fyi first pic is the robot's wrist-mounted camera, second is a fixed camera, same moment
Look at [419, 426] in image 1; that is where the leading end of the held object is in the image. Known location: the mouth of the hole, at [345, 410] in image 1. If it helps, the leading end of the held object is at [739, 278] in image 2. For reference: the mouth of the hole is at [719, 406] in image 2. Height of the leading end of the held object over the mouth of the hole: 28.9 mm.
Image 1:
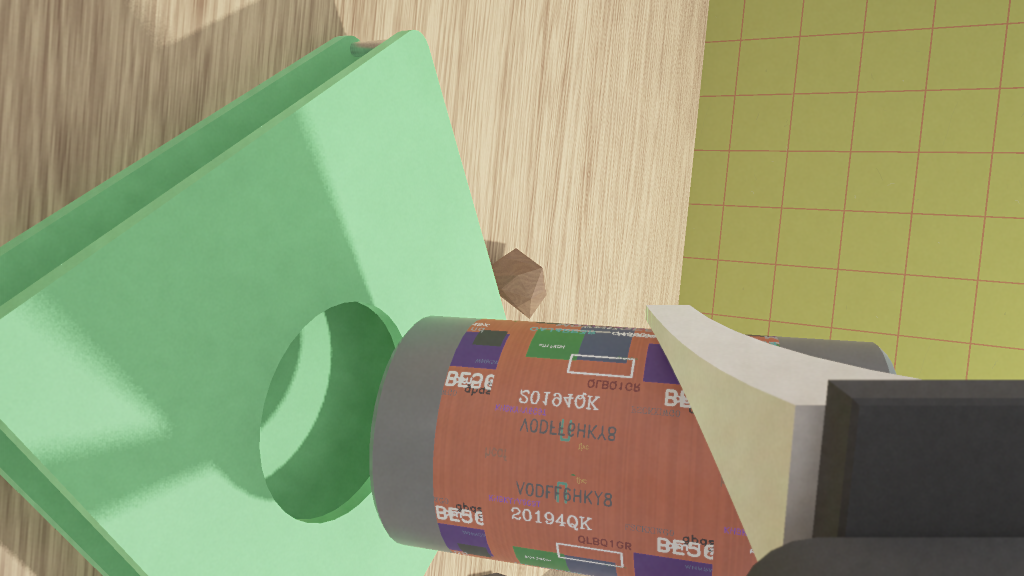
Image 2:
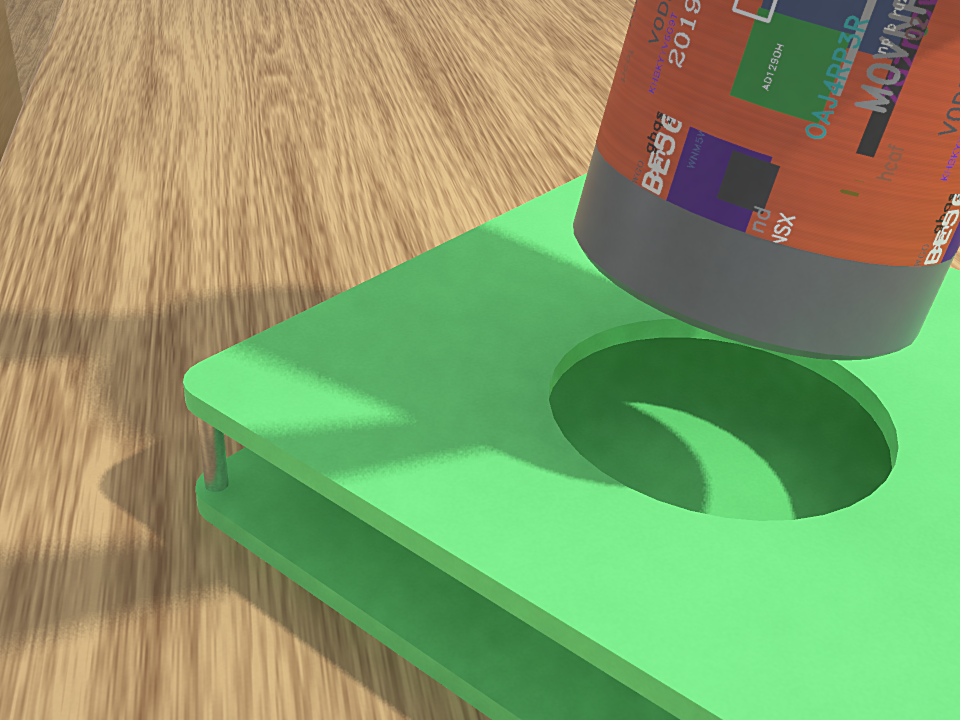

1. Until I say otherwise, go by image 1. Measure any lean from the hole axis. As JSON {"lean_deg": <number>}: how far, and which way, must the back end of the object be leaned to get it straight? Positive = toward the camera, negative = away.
{"lean_deg": 9}
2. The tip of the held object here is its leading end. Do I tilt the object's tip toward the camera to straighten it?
No.
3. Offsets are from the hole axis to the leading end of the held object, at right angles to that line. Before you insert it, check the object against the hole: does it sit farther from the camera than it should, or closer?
Closer
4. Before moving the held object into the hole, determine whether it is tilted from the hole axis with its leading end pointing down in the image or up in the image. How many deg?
6° down
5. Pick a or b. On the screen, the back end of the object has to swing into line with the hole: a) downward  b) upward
a
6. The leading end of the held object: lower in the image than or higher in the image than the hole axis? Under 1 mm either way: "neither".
neither
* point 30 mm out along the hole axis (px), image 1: [424, 429]
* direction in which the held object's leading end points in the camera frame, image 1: [-0.96, -0.04, 0.28]
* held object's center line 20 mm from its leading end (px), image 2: [776, 177]
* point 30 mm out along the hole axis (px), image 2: [748, 274]
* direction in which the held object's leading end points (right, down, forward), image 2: [-0.22, 0.87, 0.45]
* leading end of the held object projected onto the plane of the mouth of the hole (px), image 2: [713, 404]
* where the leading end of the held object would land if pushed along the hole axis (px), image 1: [343, 409]
